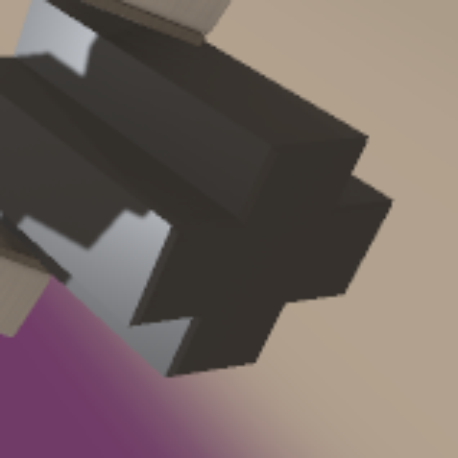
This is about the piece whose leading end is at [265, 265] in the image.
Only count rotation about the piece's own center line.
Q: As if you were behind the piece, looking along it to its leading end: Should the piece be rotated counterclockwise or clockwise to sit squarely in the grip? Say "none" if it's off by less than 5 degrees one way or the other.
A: counterclockwise

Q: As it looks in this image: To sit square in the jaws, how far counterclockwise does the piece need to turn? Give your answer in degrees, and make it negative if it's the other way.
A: -15
